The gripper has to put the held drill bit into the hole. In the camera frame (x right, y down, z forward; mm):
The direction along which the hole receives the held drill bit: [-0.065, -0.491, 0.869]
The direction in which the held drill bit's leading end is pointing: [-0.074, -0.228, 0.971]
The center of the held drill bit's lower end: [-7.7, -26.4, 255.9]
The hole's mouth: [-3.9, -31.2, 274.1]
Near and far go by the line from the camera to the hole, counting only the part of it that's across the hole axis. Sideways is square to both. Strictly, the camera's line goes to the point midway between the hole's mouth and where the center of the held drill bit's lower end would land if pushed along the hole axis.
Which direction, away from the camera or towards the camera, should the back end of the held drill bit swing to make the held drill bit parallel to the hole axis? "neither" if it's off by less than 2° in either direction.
Away

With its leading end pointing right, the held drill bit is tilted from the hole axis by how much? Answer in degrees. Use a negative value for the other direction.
-2

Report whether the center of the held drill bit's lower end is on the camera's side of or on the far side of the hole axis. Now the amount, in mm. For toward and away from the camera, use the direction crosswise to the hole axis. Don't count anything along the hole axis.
5 mm to the camera's side

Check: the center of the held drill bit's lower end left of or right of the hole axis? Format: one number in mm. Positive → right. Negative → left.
-4
